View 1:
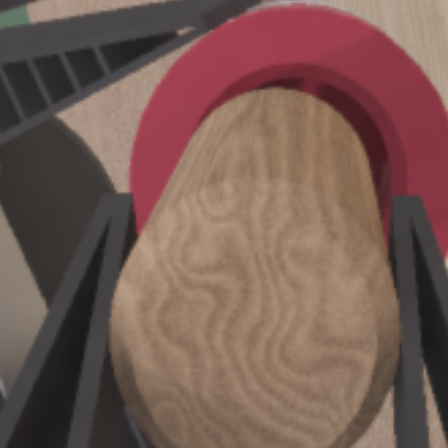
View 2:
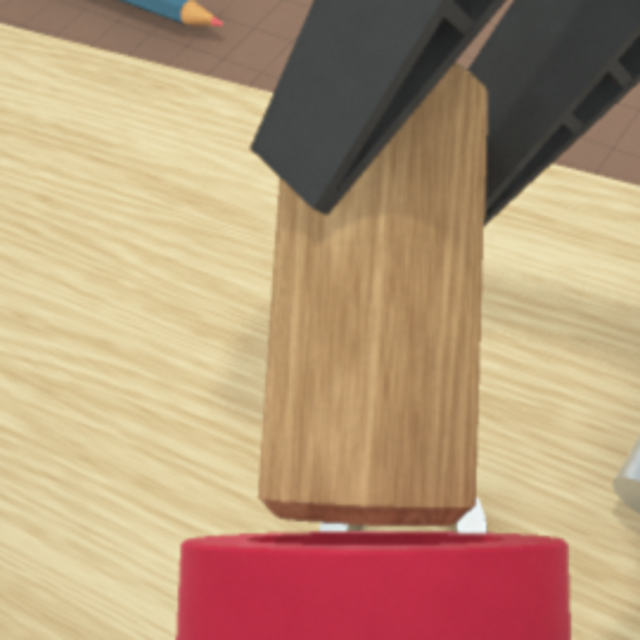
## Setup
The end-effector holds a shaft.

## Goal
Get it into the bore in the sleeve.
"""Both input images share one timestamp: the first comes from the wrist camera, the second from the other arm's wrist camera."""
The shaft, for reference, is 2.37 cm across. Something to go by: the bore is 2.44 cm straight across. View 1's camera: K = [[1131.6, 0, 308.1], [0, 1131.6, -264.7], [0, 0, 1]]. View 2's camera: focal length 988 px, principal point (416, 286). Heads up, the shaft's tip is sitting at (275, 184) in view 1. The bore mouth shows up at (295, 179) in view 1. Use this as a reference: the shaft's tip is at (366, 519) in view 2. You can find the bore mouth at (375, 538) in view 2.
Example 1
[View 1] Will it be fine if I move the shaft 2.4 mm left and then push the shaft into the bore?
Not yet. That move goes the wrong way. Swing the shaft's rear end 3 degrees up in the image, pivoting on its tip. Shift the shaft 2.4 mm right. Then guide it straight in.
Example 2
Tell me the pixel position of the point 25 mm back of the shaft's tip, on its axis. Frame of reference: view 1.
(267, 244)
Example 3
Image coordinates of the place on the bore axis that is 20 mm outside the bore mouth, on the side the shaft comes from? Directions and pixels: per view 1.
(292, 214)
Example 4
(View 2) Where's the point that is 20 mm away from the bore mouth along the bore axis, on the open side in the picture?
(377, 358)
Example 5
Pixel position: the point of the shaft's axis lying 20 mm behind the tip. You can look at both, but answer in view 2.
(375, 337)
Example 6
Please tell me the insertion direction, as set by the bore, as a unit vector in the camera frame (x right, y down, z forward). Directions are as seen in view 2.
[0.00, 0.98, -0.20]
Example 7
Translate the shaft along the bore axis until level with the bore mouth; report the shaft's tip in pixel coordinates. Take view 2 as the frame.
(366, 539)
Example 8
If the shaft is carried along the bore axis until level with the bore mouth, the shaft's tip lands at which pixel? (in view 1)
(276, 181)
